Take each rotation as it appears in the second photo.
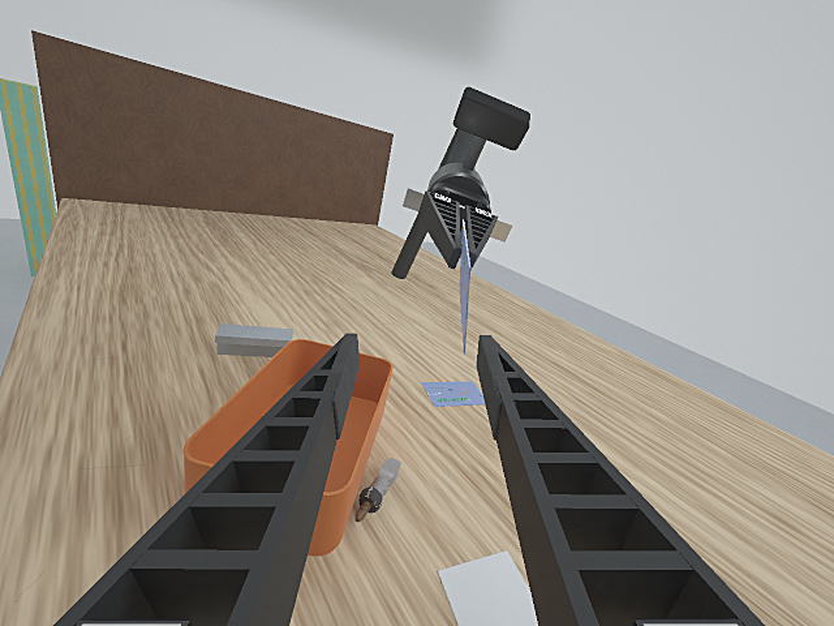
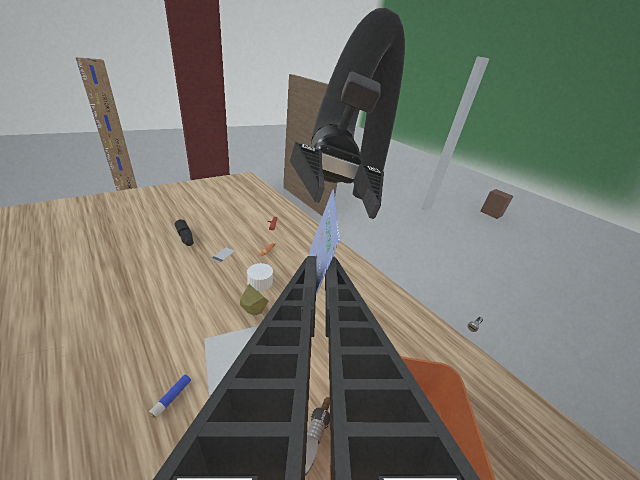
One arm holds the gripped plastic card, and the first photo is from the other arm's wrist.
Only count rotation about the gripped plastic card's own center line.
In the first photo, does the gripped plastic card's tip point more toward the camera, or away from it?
Toward
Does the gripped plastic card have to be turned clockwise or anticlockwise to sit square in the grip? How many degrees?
19 degrees anticlockwise
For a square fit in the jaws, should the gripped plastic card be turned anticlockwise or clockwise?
Anticlockwise
